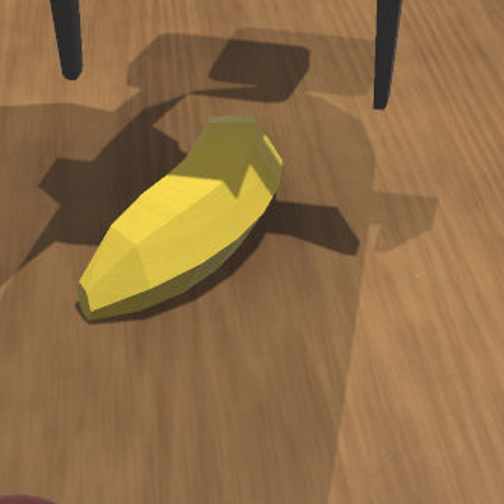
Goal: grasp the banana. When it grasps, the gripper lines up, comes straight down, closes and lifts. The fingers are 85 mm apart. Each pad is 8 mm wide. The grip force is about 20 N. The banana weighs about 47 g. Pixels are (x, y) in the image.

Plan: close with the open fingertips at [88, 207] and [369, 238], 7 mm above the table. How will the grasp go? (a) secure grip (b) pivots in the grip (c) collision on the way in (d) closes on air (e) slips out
a
